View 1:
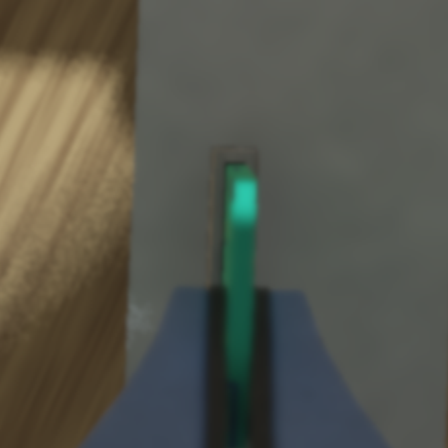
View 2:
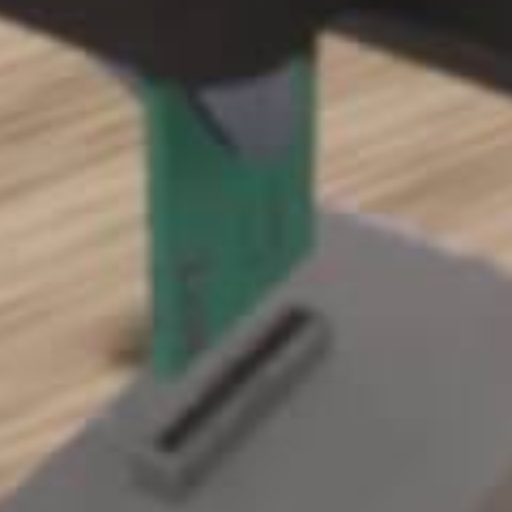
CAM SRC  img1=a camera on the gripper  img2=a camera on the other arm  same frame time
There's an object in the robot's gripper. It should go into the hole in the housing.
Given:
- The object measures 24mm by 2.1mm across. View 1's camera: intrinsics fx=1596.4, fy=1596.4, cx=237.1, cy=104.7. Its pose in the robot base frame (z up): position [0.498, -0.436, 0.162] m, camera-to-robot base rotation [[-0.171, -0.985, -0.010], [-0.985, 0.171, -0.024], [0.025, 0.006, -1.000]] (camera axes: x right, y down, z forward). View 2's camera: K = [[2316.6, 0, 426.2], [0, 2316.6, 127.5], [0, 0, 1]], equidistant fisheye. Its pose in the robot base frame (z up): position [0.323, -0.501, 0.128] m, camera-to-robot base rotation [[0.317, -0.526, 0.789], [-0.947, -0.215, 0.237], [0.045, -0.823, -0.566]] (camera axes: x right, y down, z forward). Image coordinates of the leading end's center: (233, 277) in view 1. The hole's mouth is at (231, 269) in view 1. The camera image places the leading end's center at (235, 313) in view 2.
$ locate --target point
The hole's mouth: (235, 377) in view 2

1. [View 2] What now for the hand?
It's lined up and straight, so guide it straight in.
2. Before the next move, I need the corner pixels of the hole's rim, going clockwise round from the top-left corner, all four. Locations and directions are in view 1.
(224, 161), (245, 161), (237, 377), (216, 377)
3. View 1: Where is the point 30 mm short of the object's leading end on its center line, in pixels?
(239, 314)
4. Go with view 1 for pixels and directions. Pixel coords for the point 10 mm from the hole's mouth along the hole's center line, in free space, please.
(233, 279)
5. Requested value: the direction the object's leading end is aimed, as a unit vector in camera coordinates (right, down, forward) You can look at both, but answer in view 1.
[-0.02, 0.00, 1.00]
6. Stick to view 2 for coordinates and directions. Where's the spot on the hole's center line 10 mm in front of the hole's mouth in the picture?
(235, 296)
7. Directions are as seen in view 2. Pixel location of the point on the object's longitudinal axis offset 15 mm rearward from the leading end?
(235, 183)
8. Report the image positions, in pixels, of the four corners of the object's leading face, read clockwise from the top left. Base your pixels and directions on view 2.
(151, 379), (296, 245), (314, 252), (170, 387)
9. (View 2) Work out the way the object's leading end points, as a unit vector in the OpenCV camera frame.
[-0.04, 0.82, 0.56]
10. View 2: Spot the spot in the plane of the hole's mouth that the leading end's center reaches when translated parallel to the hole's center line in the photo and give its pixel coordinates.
(236, 377)
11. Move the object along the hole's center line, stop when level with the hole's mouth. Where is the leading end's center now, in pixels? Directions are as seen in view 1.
(231, 269)
